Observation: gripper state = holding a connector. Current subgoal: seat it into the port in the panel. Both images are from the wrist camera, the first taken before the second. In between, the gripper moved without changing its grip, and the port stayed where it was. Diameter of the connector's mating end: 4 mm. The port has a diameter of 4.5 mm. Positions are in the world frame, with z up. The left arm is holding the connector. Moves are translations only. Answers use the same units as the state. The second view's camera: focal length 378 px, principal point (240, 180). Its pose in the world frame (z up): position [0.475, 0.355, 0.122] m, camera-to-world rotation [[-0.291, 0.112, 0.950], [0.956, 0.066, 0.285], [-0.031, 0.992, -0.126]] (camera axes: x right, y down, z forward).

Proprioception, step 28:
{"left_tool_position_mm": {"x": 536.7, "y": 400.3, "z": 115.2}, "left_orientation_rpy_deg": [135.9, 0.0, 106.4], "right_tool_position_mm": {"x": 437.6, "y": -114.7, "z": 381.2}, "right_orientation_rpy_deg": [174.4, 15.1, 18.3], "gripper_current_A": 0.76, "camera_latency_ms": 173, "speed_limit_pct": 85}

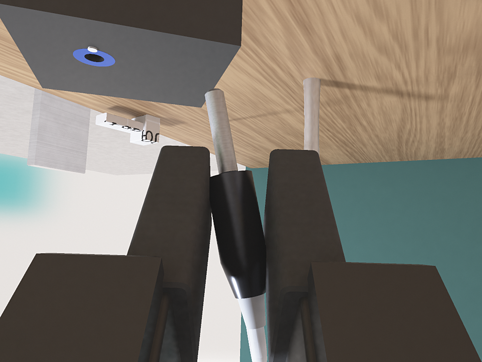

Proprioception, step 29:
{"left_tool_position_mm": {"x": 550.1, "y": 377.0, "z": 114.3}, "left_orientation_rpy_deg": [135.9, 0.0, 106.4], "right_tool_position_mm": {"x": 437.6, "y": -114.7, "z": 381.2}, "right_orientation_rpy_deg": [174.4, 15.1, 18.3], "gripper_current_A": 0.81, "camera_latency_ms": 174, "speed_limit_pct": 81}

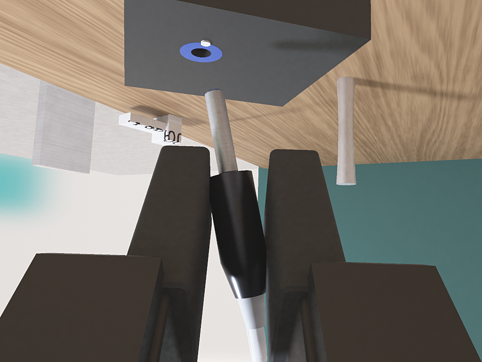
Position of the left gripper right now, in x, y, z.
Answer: {"x": 550.1, "y": 377.0, "z": 114.3}
